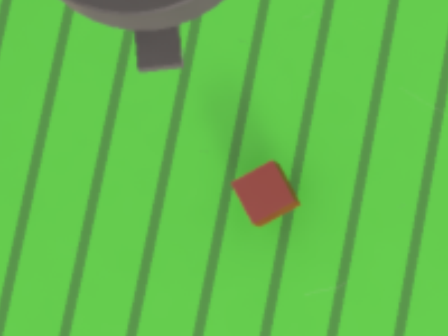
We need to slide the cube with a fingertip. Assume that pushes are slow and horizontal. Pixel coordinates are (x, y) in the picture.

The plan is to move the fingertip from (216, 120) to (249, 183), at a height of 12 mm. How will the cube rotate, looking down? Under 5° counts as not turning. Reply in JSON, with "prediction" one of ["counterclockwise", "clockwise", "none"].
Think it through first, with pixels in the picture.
In the picture, it goes mostly down.
The center of mass is at (266, 193).
The push's line passes left of the center of mass.
Pushing down, left of the center of mass, turns it counterclockwise.
Answer: {"prediction": "counterclockwise"}
